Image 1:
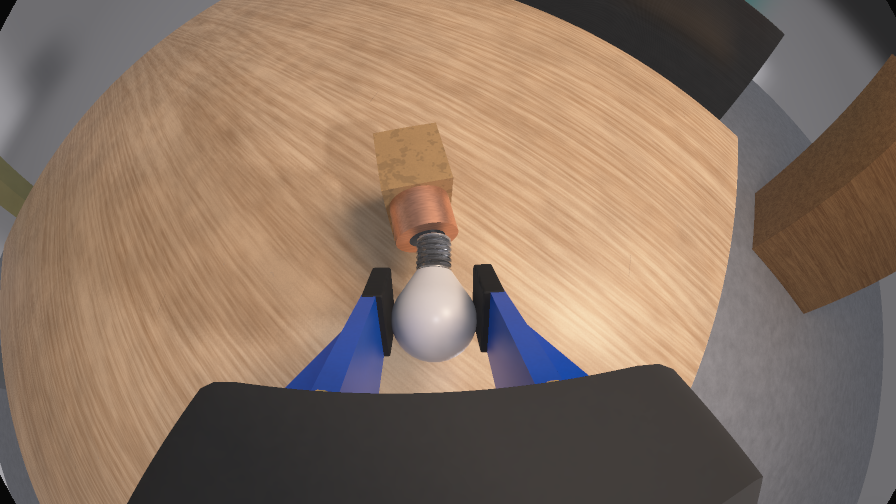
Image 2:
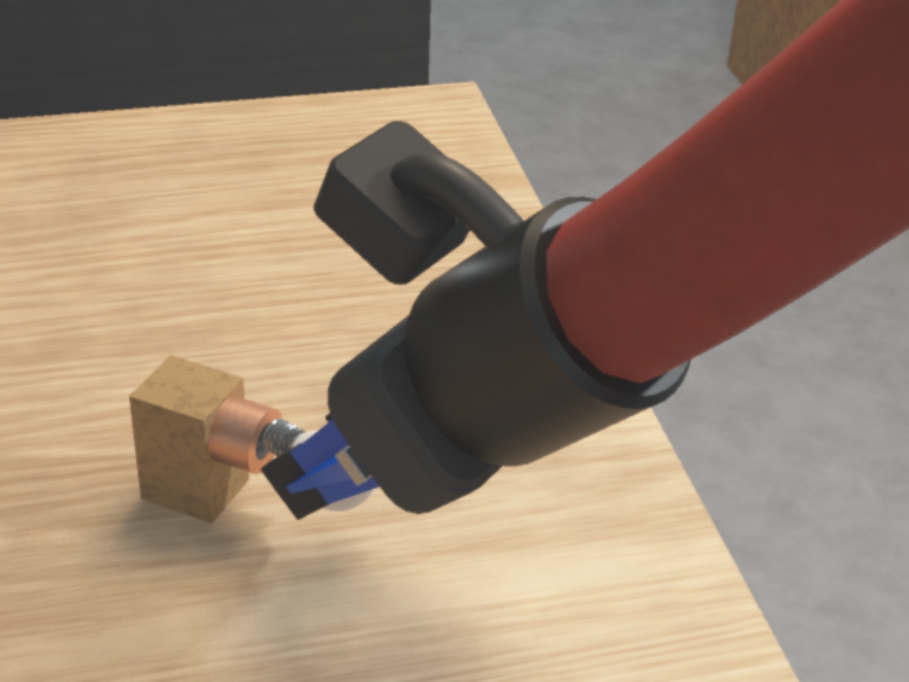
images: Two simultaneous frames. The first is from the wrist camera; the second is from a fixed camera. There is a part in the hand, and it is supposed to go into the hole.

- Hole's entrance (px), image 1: [427, 238]
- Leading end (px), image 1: [433, 239]
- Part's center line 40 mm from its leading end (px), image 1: [434, 340]
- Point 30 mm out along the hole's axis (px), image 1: [444, 308]
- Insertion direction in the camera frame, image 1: [-0.24, -0.90, 0.37]
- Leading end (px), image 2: [273, 434]
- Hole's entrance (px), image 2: [265, 441]
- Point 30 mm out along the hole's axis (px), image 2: [335, 464]
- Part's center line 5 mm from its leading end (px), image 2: [283, 439]
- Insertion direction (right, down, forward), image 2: [-0.91, -0.27, 0.31]
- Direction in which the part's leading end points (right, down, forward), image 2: [-0.80, -0.38, 0.46]
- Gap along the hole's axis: 2.4 mm
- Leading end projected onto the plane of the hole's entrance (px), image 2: [268, 432]
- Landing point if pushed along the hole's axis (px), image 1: [432, 234]
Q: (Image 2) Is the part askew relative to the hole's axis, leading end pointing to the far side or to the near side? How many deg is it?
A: Far side, 9°
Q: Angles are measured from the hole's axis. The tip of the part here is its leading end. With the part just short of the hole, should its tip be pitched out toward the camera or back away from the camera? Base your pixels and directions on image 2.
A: Out toward the camera
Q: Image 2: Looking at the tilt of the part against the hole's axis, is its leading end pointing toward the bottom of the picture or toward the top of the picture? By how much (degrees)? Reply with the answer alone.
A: Up, 9°
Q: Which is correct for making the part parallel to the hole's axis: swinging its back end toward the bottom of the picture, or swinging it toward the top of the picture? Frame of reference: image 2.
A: Up
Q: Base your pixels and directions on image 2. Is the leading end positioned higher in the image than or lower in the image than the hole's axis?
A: Higher
